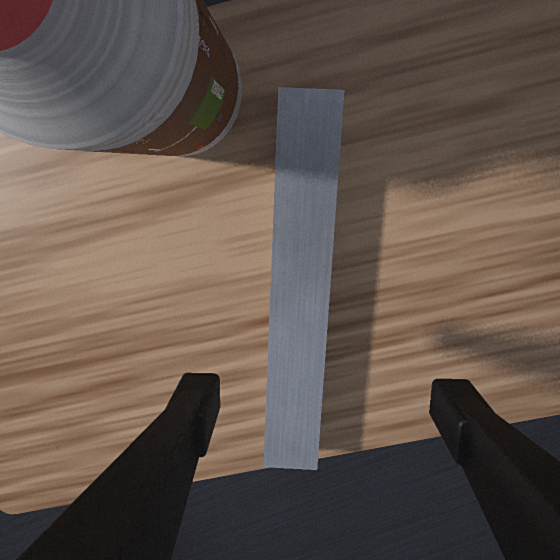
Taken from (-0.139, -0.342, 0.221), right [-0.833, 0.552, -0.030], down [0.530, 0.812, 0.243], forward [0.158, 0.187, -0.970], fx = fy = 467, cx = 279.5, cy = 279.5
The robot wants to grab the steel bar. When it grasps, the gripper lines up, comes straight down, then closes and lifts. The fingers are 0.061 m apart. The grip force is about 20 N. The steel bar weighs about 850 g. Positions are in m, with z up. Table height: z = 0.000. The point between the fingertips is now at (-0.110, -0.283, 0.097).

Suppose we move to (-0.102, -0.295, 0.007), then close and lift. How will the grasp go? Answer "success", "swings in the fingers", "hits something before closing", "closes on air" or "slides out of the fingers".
success

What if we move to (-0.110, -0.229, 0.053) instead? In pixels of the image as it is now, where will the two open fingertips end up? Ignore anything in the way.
(313, 442) and (465, 447)

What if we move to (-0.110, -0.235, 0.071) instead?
(305, 457) and (473, 461)

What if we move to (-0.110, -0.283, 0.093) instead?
(222, 385) and (426, 390)

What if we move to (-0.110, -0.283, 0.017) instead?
(247, 309) and (380, 312)
